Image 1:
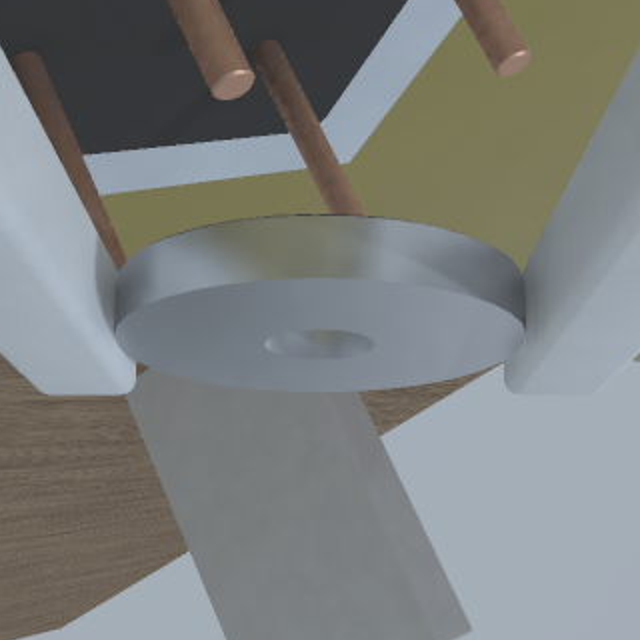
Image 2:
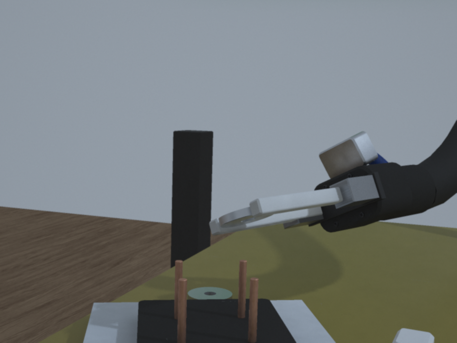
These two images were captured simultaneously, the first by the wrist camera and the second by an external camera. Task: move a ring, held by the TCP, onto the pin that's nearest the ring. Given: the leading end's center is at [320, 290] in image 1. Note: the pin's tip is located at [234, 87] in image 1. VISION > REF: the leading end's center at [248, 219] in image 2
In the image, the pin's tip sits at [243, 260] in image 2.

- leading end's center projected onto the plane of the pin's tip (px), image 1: [213, 69]
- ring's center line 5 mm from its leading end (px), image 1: [320, 331]
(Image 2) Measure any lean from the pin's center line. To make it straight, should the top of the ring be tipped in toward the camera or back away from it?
It should be tipped 18.0 degrees in toward the camera.
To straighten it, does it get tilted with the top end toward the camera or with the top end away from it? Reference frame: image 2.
Top toward
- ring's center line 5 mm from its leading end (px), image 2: [246, 213]
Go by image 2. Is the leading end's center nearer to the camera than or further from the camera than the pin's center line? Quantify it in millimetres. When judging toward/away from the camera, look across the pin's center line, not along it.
5.5 mm further
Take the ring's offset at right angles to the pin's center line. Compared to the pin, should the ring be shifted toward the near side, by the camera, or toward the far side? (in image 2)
Toward the near side, 5.5 mm.
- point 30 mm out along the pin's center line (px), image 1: [329, 282]
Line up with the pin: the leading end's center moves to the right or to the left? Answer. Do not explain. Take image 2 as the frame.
left
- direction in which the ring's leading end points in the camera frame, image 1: [0.00, -0.97, 0.26]
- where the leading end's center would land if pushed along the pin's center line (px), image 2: [247, 259]
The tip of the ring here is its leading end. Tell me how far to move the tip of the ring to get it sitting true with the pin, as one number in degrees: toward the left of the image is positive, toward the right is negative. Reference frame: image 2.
16.8°
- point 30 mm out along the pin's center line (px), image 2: [244, 224]
